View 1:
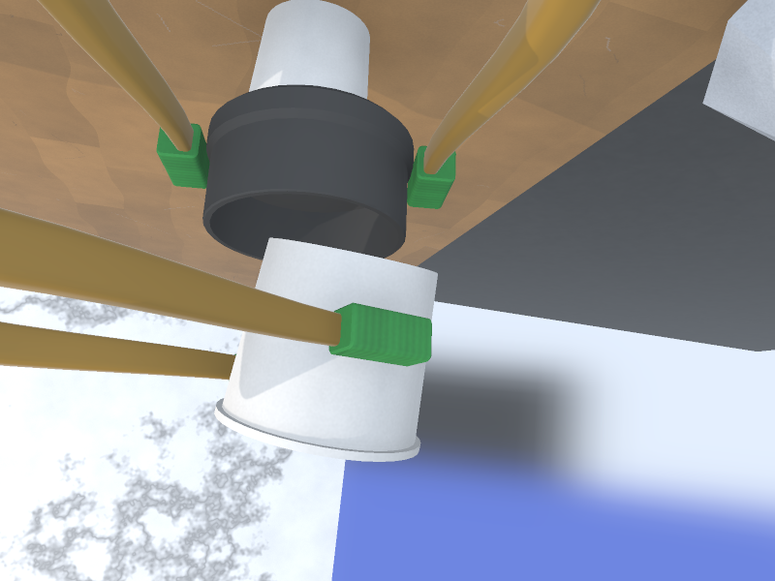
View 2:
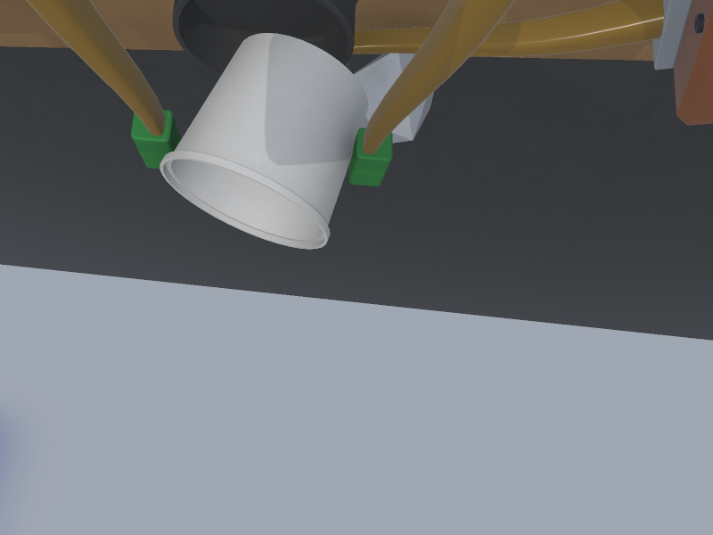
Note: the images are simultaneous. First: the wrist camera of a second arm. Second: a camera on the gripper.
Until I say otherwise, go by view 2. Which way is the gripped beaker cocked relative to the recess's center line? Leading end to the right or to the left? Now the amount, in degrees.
Right, 19 degrees

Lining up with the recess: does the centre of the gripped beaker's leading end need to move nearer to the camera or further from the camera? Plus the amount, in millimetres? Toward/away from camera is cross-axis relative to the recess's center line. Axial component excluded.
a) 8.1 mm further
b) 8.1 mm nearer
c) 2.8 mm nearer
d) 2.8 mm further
b
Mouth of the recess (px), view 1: (305, 235)
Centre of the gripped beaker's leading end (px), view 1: (354, 256)
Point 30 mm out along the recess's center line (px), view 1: (297, 342)
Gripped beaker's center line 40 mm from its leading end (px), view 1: (322, 407)
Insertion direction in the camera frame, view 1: [0.04, -0.95, 0.30]
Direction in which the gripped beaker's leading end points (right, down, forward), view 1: [0.20, -0.98, 0.01]
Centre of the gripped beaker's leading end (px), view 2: (303, 83)
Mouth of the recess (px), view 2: (264, 41)
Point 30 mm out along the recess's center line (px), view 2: (257, 130)
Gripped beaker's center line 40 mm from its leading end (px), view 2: (252, 191)
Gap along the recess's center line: 8.1 mm
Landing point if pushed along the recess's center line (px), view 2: (304, 61)
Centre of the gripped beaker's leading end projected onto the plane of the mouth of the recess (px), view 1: (355, 228)

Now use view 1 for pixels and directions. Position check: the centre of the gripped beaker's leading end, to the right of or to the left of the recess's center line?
Right
